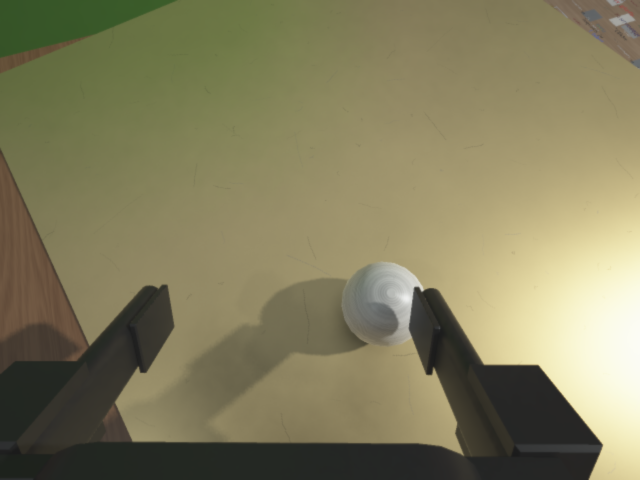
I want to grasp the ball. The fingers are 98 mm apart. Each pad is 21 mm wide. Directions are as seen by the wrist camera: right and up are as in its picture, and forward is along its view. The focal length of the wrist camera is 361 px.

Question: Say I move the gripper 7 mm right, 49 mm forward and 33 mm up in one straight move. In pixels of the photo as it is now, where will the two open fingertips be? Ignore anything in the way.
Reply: (222, 229) and (401, 231)

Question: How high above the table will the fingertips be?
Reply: 16 mm

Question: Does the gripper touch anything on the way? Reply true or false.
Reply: true
